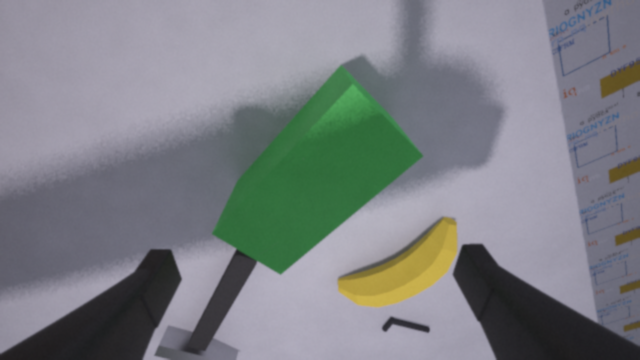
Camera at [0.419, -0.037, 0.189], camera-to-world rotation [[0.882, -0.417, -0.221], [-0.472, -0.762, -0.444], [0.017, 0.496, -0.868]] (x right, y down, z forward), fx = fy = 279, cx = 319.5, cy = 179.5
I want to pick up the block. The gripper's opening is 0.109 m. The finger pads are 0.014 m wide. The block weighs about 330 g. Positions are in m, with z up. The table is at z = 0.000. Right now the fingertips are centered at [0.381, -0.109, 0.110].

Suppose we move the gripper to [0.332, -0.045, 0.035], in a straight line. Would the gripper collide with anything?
Yes
